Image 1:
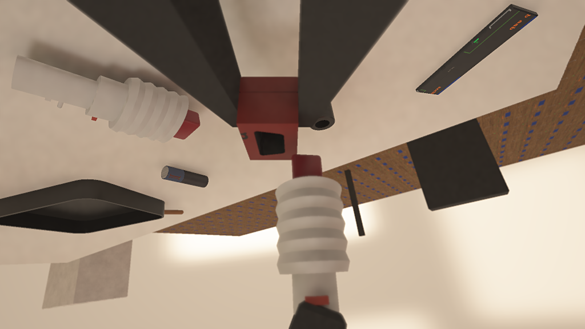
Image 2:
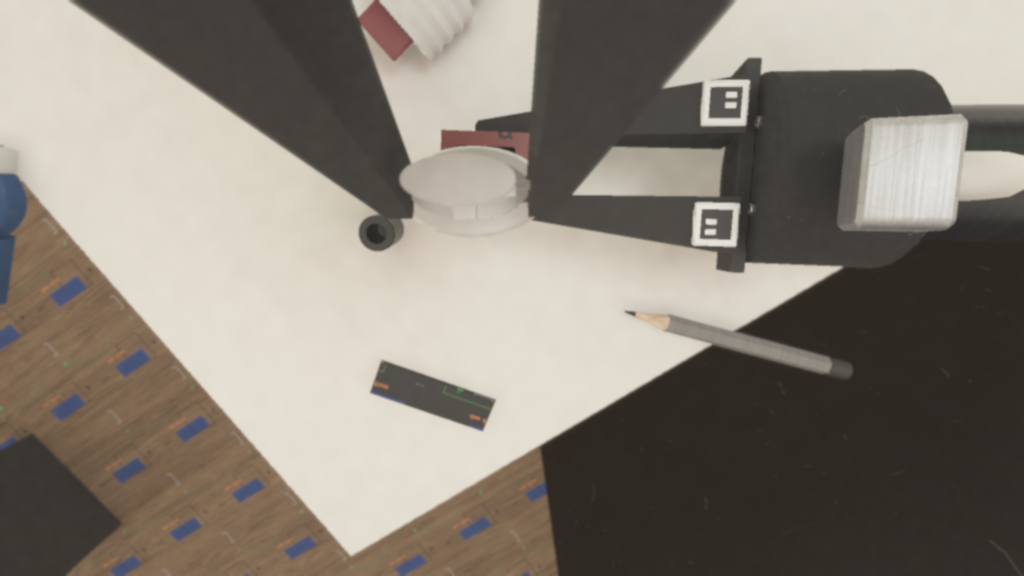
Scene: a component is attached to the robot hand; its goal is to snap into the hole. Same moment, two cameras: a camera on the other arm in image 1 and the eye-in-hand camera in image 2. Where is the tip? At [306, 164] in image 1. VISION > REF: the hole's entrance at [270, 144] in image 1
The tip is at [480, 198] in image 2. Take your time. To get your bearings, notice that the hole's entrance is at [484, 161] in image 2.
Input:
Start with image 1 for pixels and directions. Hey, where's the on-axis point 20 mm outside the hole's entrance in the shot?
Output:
[269, 185]

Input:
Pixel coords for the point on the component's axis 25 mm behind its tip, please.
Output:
[310, 219]

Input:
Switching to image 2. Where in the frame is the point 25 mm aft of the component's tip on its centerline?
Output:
[476, 195]

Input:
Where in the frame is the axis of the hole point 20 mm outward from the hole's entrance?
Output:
[482, 152]

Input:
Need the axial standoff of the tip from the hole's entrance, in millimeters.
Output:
9.5

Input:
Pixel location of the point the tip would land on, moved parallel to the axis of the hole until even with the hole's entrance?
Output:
[481, 200]

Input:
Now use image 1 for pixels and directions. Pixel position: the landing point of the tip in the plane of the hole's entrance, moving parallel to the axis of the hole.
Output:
[305, 145]

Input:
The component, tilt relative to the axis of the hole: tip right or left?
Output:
Left

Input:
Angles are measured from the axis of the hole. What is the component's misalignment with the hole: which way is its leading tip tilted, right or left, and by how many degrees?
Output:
Left, 2 degrees

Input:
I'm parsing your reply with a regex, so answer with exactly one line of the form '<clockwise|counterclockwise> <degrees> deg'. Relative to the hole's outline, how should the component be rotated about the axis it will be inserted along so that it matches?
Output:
clockwise 3 deg

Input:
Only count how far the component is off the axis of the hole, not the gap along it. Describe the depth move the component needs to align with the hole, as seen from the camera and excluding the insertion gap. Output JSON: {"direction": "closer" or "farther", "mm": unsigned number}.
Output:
{"direction": "closer", "mm": 0.7}

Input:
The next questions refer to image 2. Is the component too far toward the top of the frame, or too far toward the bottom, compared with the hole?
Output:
Too far toward the bottom

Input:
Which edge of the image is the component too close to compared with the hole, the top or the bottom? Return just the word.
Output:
bottom
